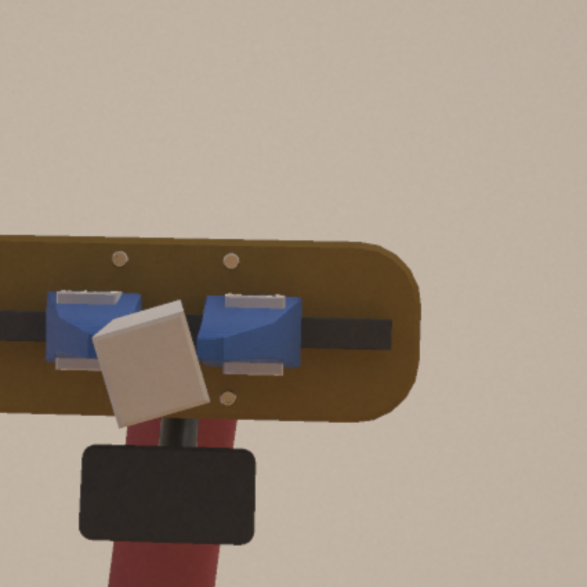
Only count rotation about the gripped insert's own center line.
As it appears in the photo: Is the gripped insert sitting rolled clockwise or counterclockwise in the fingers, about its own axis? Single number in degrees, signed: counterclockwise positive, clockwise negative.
18
